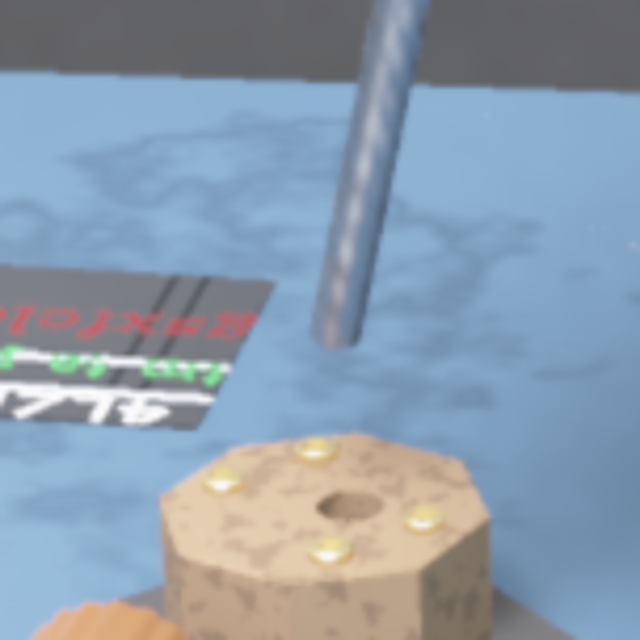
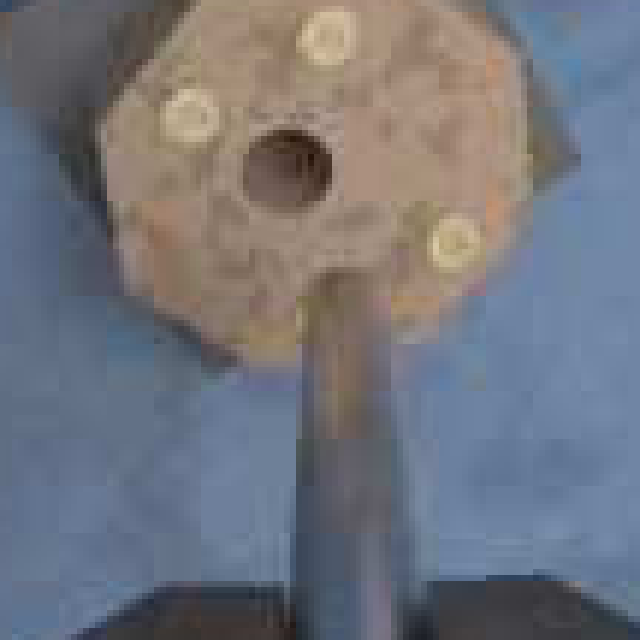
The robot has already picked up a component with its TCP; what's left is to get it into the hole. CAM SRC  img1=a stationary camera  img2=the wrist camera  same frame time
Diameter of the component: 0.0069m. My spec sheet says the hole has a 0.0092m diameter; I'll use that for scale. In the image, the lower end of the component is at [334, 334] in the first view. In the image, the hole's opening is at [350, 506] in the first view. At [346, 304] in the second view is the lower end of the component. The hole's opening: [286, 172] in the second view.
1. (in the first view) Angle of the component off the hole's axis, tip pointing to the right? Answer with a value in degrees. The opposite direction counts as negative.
-11
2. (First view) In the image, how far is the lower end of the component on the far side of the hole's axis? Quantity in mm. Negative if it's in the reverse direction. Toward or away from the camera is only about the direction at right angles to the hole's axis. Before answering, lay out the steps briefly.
The first view: tip at [334, 334], hole at [350, 506]
The second view: tip at [346, 304], hole at [286, 172]
Let g be the gap along the axis, d the offset away from the first view's camera, and s the offset to the right in the first view
s ≈ -1.2 mm
In the first view it looks 23.0 mm out along the axis: 0.89 g + 0.46 d = 23.0
In the second view it looks 12.1 mm out along the axis: 0.43 g + 0.84 d - 0.33 s = 12.1
Solving: g = 25.3 mm, d = 1.0 mm
=> 1.0
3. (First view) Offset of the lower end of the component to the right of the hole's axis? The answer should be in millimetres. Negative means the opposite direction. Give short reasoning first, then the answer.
Tip at [334, 334], hole at [350, 506]
Gap along the axis ≈ 25.3 mm
Pushed straight in, it lands at [341, 503]
Its miss has a component of 8.8 px to the left
Scale that way ≈ 7.5 px/mm
Offset = 8.8 / 7.5 = 1.2 mm
=> -1.2
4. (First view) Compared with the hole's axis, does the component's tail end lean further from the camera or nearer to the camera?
nearer
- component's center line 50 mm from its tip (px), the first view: [397, 22]
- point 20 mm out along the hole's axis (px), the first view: [345, 373]
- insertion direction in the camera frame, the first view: [-0.03, 0.90, 0.44]
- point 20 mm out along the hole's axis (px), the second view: [322, 266]
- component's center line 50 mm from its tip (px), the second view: [354, 562]
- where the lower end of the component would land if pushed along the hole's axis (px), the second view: [298, 181]
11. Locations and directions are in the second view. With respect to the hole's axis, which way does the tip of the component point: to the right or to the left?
right
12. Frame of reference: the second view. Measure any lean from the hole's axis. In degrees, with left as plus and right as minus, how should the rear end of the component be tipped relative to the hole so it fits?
-6°
